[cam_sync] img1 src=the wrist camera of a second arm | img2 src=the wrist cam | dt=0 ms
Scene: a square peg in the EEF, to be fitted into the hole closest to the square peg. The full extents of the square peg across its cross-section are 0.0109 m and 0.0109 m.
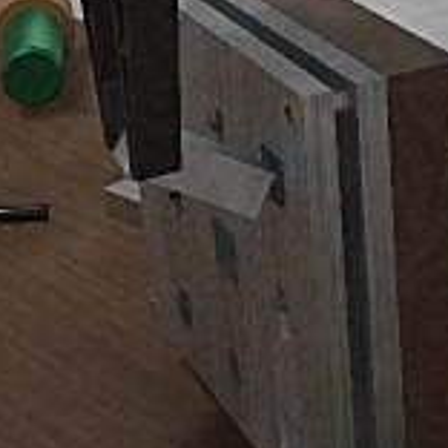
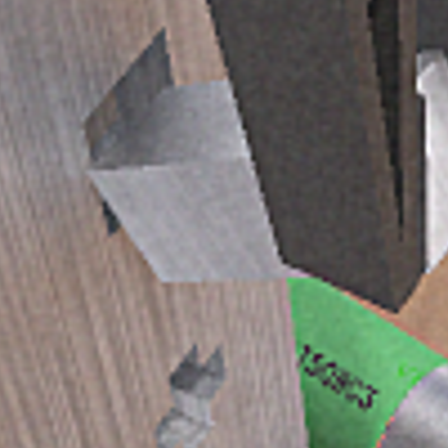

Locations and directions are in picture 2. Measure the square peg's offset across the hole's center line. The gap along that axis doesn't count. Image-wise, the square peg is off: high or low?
Low
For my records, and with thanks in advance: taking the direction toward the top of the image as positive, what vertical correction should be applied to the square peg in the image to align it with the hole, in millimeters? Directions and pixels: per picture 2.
+3 mm
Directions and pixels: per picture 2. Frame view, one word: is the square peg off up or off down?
down
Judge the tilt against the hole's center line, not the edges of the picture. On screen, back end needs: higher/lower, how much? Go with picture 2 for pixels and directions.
Lower, 16°
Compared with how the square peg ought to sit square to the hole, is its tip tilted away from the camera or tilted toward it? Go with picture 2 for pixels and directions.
Away from the camera
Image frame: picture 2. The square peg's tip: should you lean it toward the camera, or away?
toward
